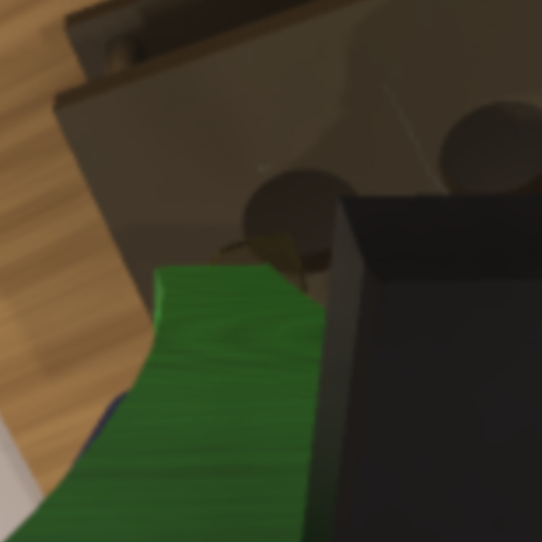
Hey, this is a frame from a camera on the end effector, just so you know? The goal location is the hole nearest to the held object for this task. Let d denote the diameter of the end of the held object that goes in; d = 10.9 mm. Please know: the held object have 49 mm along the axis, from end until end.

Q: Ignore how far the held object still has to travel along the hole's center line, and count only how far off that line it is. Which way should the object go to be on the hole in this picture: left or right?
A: right
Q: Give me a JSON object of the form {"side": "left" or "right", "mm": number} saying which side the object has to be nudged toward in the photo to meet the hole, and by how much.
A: {"side": "right", "mm": 2.8}
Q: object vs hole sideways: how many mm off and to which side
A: 2.8 mm, left
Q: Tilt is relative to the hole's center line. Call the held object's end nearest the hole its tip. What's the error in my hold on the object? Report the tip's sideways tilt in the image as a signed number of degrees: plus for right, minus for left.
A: 18°
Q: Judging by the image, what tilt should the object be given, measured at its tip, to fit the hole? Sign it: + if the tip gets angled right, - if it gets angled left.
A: -18°
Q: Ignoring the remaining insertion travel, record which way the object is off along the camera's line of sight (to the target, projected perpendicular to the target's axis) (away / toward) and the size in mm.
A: Toward, 1.2 mm
